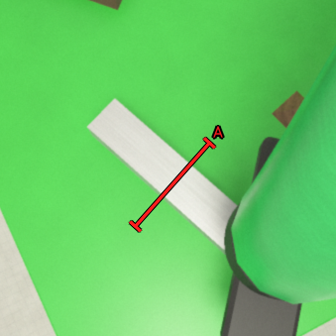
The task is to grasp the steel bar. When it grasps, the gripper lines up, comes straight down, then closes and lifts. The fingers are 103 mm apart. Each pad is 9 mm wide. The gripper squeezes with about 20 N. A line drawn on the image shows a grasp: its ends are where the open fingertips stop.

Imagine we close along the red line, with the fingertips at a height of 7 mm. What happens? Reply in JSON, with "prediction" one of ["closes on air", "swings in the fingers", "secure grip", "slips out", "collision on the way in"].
{"prediction": "secure grip"}
